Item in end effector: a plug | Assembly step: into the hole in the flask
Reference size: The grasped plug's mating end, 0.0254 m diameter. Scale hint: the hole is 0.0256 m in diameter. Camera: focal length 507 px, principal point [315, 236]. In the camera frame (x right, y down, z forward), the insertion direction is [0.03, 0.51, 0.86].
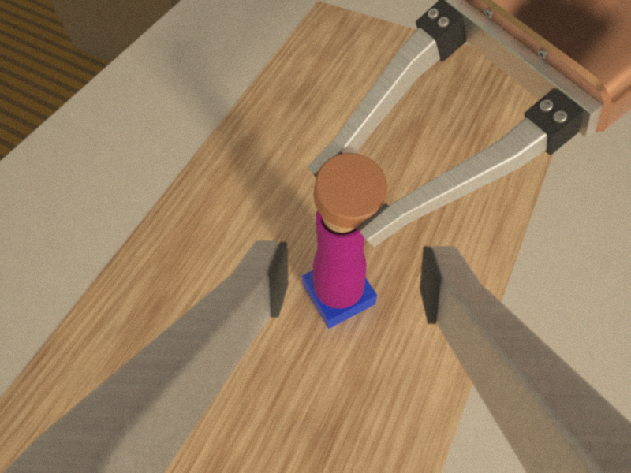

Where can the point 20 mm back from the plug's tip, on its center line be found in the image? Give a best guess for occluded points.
[346, 200]

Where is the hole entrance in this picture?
[341, 216]

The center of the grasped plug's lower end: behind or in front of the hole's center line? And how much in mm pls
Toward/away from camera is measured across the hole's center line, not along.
6.7 mm in front

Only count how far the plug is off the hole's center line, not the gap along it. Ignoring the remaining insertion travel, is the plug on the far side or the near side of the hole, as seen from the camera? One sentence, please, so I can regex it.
It is on the near side.

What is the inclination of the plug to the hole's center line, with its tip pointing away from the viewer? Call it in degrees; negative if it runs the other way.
11

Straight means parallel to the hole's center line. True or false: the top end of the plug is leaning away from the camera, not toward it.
False

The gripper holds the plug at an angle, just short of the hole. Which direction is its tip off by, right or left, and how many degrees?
Left, 7 degrees

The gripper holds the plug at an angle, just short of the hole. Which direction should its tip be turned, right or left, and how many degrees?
Right, 7 degrees

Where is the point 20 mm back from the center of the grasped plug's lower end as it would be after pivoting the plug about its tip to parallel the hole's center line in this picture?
[342, 193]

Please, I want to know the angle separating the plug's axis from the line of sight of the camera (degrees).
23

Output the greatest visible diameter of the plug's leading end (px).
39

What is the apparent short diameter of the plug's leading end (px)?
35

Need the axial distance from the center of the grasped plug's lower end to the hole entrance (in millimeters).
12.9

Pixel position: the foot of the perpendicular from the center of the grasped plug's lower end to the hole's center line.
[341, 204]

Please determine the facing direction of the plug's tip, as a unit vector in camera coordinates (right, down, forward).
[-0.09, 0.33, 0.94]

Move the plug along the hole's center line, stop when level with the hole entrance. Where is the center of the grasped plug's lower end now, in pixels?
[340, 226]
